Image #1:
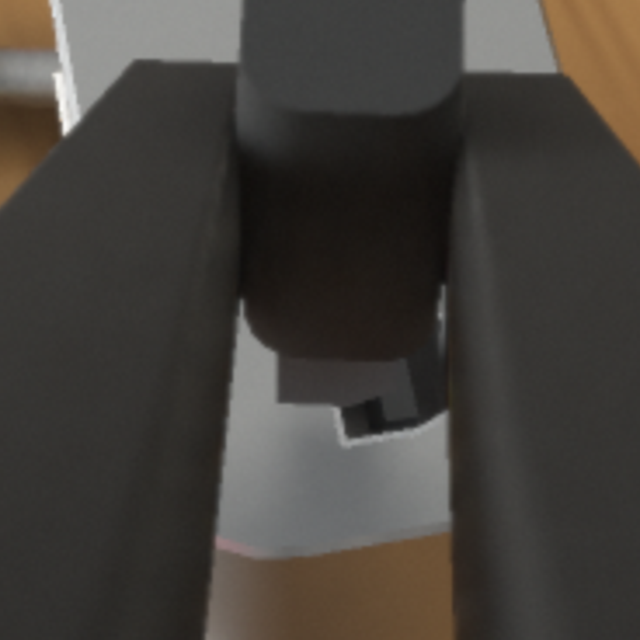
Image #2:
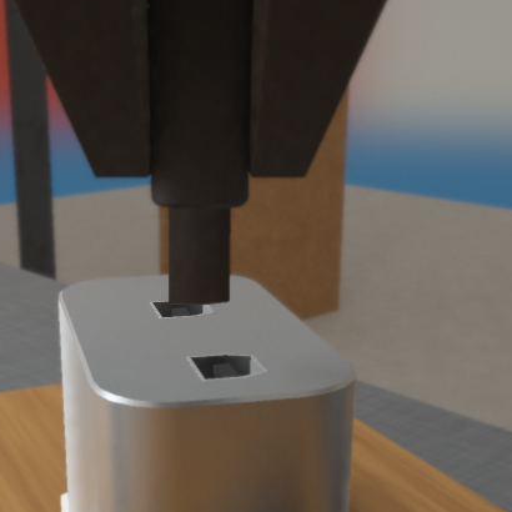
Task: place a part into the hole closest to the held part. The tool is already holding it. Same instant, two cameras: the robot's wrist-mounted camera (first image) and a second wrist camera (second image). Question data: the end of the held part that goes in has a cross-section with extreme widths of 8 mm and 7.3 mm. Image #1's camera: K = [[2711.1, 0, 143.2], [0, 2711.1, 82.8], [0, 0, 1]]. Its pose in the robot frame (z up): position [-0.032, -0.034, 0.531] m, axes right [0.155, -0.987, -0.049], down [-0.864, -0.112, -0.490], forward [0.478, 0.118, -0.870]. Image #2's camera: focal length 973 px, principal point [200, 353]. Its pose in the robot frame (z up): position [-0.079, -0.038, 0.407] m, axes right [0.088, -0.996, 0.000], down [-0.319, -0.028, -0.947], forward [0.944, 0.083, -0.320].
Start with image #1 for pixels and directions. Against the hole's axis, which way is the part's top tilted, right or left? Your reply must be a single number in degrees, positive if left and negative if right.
0
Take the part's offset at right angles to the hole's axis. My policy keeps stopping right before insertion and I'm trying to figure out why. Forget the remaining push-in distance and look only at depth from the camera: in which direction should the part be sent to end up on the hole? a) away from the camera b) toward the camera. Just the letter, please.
a
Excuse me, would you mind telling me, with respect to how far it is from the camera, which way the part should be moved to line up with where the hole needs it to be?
Farther from the camera
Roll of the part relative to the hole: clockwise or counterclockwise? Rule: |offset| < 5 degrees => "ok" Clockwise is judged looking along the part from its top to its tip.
clockwise
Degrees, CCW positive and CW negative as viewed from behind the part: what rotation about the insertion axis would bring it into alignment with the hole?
13°
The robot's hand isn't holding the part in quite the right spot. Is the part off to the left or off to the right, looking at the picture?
It's off to the left.
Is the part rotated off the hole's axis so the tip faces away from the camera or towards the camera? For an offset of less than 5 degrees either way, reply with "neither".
neither
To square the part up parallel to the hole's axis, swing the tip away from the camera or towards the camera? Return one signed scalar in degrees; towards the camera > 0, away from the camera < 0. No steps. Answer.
1
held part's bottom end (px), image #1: [338, 347]
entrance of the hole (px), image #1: [392, 369]
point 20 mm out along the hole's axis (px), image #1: [403, 236]
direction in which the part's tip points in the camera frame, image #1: [0.05, 0.47, 0.88]
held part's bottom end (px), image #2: [199, 296]
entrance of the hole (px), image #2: [227, 366]
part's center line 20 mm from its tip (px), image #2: [200, 131]
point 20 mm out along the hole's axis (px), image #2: [228, 213]
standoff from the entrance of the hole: 1.02 cm
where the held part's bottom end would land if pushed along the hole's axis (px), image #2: [199, 374]
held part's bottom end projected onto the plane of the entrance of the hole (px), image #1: [336, 410]
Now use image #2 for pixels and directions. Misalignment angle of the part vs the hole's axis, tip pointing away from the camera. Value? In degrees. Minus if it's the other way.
1
